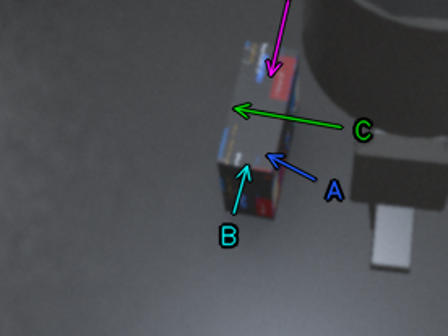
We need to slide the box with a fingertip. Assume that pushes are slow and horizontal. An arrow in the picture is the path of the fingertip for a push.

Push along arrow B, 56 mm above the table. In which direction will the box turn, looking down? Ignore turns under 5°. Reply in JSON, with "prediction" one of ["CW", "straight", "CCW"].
{"prediction": "straight"}
